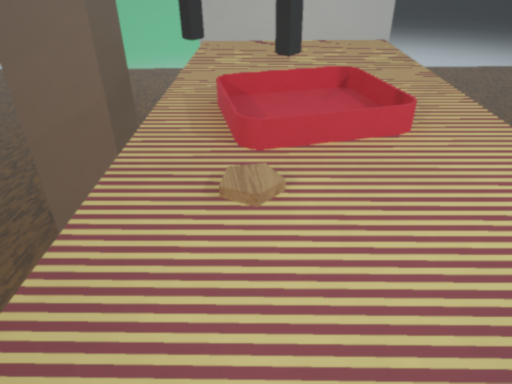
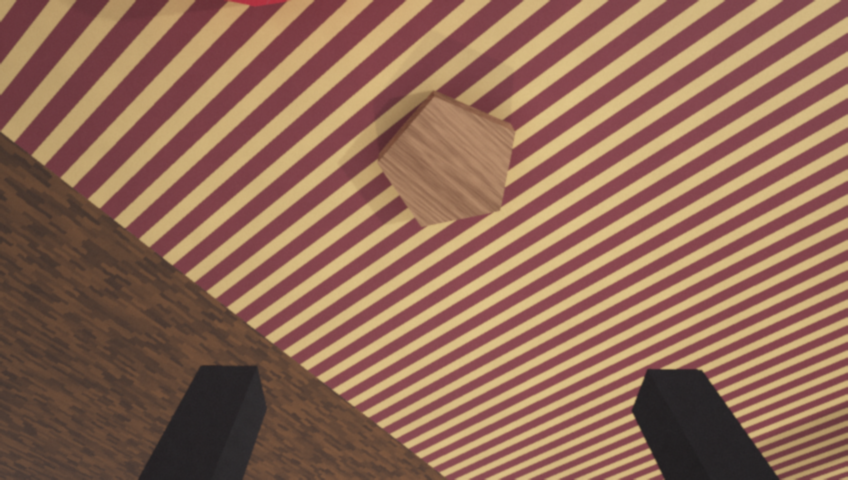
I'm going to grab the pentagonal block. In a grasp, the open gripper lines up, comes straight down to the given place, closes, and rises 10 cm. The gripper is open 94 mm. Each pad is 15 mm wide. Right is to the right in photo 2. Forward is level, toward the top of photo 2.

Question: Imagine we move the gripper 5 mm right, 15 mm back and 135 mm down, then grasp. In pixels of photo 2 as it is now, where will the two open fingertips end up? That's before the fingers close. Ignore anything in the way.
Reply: (354, 200) and (533, 203)

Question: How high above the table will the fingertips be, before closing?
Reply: 5 mm

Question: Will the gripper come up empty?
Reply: No.
